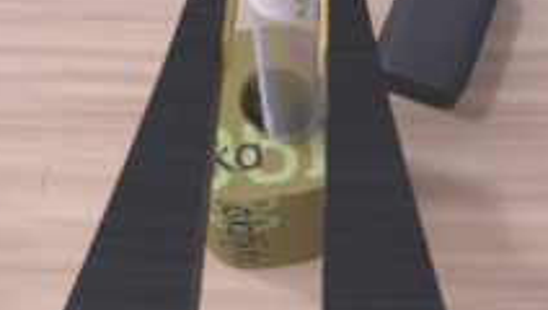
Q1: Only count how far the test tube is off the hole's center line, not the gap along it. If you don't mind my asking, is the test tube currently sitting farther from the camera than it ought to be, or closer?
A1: closer
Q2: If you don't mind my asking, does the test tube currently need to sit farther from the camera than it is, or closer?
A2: farther
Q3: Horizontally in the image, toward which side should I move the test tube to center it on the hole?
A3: The left.
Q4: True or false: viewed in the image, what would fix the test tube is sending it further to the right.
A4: False
